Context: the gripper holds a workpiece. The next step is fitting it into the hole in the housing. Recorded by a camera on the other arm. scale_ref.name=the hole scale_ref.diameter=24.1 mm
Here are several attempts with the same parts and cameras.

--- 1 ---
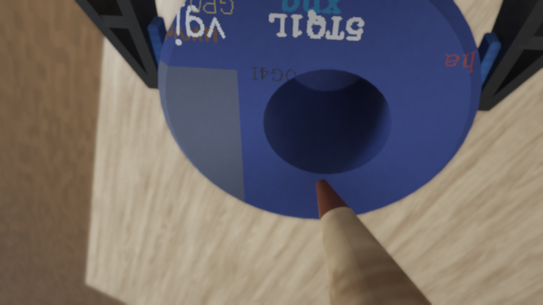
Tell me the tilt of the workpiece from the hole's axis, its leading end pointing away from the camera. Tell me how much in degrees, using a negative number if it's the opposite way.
-9
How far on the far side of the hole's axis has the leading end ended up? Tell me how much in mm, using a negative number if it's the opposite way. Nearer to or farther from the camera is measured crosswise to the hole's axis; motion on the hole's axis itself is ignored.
1.9
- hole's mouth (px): [325, 127]
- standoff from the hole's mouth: 13.4 mm

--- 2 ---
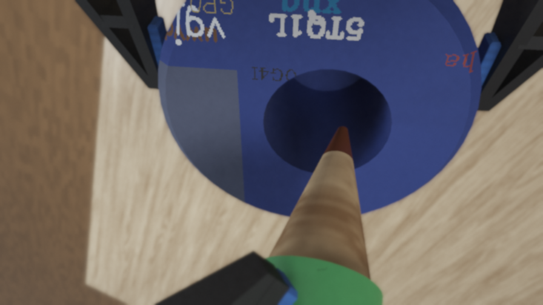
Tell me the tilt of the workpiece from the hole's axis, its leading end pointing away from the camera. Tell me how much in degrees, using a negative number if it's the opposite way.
-12
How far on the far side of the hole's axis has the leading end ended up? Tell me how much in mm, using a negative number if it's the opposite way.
-1.6
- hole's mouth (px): [325, 127]
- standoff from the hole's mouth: 3.1 mm

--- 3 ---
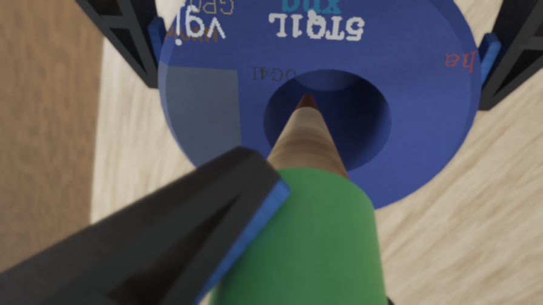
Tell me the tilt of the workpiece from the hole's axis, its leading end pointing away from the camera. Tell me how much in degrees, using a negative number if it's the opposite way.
-1
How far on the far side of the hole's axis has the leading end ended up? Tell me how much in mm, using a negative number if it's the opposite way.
-6.4
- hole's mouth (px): [325, 127]
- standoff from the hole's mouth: 0.2 mm

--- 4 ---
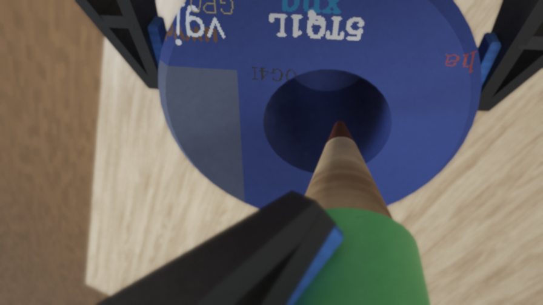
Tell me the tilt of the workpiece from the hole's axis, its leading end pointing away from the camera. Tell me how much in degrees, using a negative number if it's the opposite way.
0
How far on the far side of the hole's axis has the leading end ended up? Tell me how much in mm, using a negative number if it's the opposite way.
-1.7
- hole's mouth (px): [325, 127]
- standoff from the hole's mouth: 1.7 mm

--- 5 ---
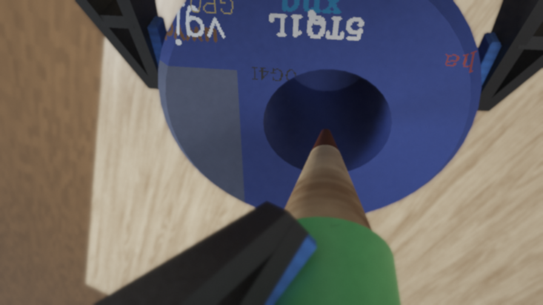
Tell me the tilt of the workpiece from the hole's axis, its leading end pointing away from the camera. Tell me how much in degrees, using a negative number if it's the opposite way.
0
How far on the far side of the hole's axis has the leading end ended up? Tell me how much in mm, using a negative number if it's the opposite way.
0.0
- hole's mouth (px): [325, 127]
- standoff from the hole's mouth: 1.8 mm

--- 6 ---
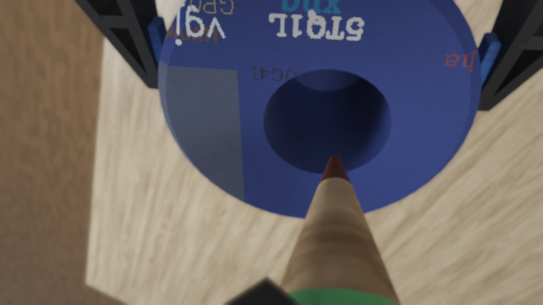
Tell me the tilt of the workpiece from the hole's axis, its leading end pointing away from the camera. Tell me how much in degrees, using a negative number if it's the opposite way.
0
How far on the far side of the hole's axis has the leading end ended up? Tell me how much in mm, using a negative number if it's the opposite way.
-1.9
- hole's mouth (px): [325, 127]
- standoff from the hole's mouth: 12.0 mm
